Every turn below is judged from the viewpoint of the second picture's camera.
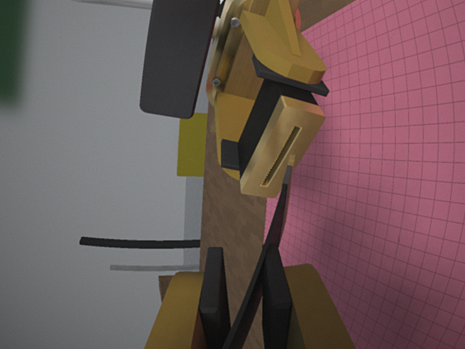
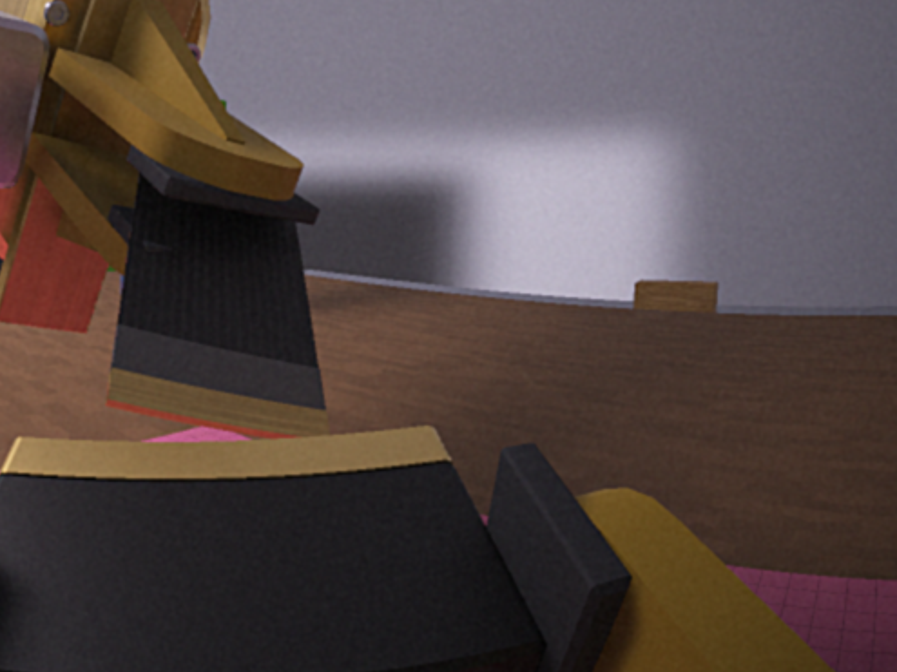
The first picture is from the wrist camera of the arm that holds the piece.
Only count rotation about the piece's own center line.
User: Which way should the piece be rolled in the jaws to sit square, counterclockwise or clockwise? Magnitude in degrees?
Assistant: 2° clockwise
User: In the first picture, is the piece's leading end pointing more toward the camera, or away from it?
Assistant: away
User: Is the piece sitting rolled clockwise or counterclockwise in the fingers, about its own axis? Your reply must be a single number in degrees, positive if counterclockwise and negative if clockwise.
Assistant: 2
